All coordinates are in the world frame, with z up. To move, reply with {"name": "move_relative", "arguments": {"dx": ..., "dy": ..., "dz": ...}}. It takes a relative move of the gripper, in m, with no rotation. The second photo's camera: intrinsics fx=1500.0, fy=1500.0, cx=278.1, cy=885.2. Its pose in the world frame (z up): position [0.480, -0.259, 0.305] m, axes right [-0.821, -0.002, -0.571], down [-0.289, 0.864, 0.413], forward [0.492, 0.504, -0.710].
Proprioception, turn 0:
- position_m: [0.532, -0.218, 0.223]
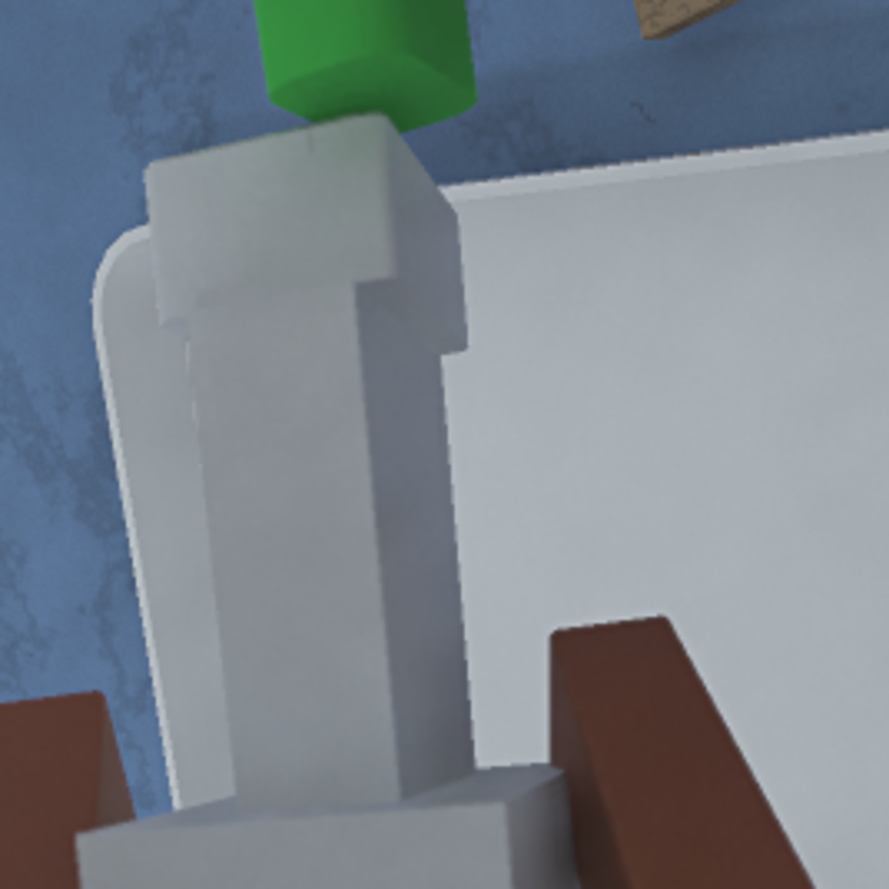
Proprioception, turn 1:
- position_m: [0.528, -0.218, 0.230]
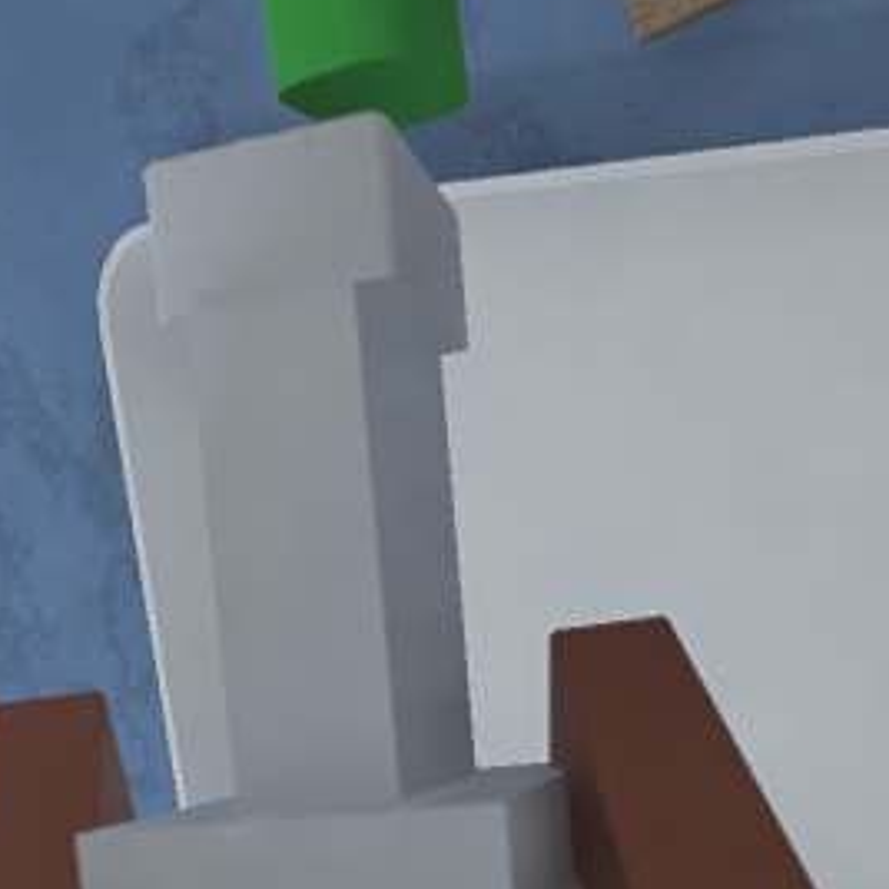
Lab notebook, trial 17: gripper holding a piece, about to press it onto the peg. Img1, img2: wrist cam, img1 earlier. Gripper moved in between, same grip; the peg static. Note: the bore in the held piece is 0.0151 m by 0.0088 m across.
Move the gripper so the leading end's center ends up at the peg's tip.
{"name": "move_relative", "arguments": {"dx": -0.004, "dy": -0.005, "dz": -0.001}}

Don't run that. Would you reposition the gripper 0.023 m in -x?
{"name": "move_relative", "arguments": {"dx": -0.023, "dy": 0.000, "dz": 0.000}}
